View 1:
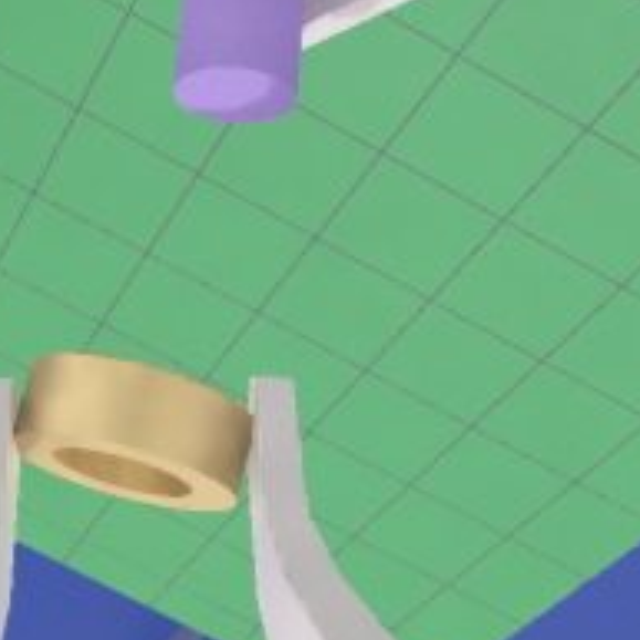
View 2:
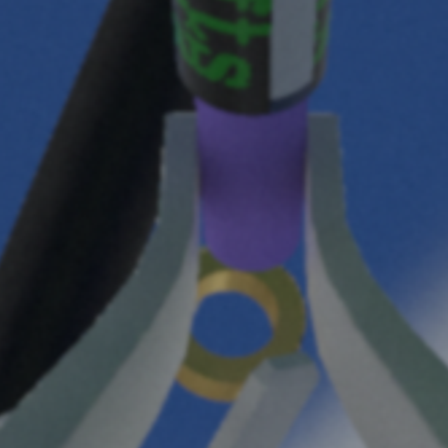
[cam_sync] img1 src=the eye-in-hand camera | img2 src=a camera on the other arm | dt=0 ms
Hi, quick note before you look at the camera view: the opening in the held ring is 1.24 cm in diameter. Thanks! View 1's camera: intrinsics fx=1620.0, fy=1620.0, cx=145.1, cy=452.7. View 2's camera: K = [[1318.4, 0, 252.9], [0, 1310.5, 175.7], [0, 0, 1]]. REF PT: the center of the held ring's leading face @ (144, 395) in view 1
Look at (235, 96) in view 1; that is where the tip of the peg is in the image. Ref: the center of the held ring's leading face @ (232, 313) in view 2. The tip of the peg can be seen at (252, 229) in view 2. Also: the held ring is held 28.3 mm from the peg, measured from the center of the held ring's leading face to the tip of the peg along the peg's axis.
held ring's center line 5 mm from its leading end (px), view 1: (128, 449)
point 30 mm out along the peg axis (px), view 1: (205, 419)
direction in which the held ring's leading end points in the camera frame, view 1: [0.26, -0.94, 0.22]
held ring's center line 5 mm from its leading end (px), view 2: (229, 326)
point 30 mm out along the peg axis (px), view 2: (252, 351)
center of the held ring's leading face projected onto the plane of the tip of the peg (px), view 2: (229, 195)
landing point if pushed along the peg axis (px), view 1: (174, 93)

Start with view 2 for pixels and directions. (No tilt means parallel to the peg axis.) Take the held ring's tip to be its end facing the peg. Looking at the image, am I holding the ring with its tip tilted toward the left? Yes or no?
No

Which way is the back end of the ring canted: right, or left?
It's canted left.

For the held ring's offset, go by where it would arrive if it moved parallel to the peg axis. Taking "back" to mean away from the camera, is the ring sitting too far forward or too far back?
too far back

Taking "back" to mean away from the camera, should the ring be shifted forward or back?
forward

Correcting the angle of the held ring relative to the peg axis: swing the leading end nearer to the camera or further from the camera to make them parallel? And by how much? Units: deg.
7.7 deg further

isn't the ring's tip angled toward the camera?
yes
